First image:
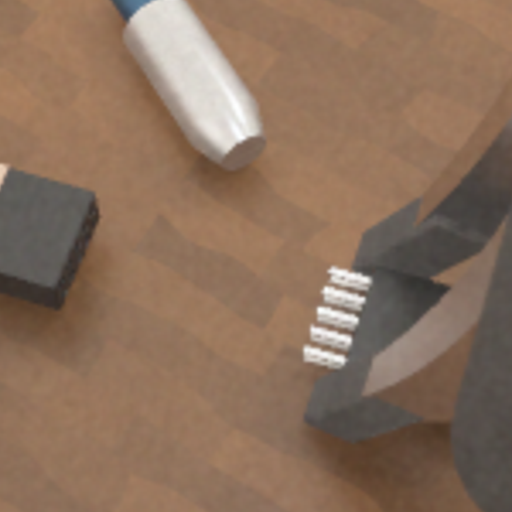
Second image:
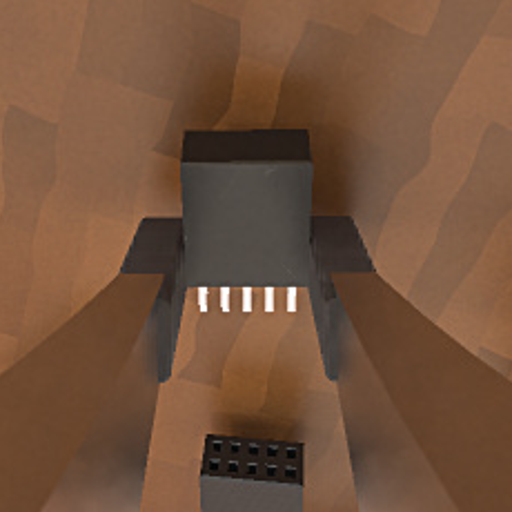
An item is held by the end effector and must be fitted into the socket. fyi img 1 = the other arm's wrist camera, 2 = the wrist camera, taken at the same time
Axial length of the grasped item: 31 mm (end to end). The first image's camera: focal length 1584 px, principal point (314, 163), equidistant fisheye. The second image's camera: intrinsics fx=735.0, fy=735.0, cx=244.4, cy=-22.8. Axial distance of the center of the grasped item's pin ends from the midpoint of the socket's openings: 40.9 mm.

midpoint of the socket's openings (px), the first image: (78, 251)
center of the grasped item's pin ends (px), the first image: (317, 314)
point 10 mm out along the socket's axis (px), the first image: (135, 268)
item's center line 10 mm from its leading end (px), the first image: (377, 331)
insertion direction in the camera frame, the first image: [-0.96, -0.26, 0.14]
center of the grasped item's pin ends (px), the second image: (247, 299)
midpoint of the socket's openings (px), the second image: (252, 459)
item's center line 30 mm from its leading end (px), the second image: (246, 148)
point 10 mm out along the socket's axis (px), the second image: (252, 423)
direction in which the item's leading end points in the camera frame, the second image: [0.01, 0.91, 0.42]
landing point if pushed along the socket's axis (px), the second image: (248, 460)
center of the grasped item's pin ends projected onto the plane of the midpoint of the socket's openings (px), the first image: (80, 246)
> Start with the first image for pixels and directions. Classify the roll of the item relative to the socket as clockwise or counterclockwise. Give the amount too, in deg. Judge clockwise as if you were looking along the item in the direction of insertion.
counterclockwise, 6 degrees
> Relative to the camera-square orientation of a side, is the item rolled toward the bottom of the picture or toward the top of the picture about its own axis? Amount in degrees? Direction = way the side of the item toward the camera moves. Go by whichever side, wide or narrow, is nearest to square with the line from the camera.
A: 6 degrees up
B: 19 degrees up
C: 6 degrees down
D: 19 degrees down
B
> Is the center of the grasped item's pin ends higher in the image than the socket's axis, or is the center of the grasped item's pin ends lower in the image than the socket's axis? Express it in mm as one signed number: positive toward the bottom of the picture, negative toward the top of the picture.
-0.8
